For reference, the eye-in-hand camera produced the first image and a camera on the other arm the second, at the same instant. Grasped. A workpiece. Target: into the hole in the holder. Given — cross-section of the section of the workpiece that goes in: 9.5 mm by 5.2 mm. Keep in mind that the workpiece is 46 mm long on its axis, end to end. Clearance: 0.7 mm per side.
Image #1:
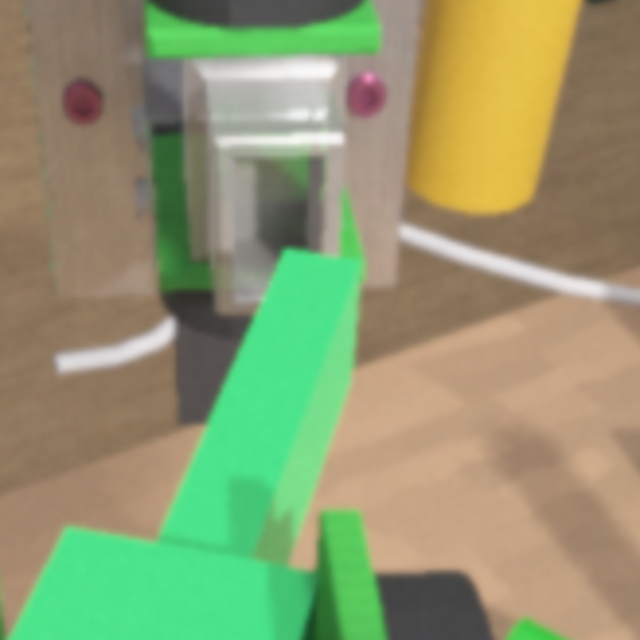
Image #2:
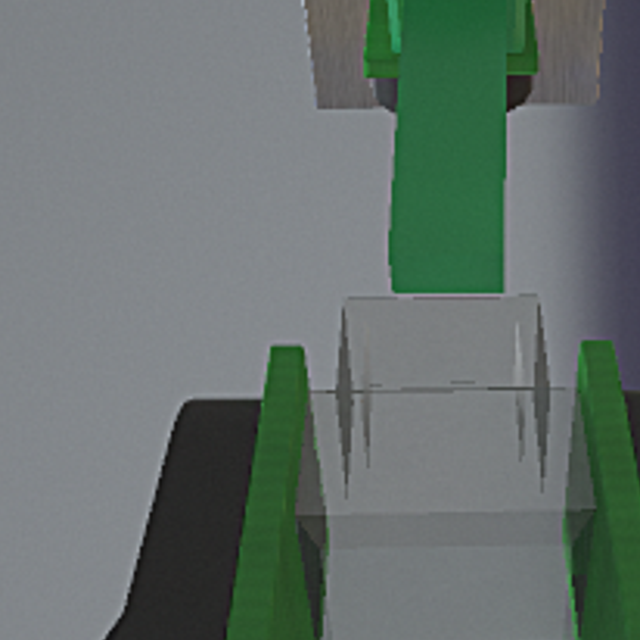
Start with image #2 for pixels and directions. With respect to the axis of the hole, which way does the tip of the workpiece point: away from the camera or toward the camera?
Away
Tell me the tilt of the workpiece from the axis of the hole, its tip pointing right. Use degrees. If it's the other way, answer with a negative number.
-3
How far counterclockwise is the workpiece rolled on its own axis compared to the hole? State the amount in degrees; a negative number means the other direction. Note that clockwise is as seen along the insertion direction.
-1
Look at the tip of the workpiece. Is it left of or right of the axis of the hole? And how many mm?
Right, 0.5 mm
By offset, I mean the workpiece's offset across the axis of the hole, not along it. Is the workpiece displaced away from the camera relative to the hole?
Yes
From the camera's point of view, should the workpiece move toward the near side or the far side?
Toward the near side.
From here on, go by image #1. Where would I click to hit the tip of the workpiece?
(319, 318)
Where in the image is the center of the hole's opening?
(278, 231)
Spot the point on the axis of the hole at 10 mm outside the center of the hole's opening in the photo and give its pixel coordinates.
(290, 297)
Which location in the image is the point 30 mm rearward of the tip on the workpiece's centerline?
(206, 609)
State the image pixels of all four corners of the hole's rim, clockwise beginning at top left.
(234, 160), (324, 157), (318, 296), (235, 299)
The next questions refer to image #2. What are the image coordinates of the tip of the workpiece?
(447, 274)
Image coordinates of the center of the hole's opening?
(442, 347)
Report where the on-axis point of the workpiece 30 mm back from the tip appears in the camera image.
(455, 16)
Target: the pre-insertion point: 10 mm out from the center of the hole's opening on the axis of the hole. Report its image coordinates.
(440, 269)
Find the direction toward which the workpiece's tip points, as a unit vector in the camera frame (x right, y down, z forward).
[-0.02, 0.90, -0.43]
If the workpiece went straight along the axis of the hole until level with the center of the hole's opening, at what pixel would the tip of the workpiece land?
(449, 366)
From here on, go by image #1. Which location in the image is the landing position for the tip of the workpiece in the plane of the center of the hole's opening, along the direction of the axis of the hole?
(302, 237)
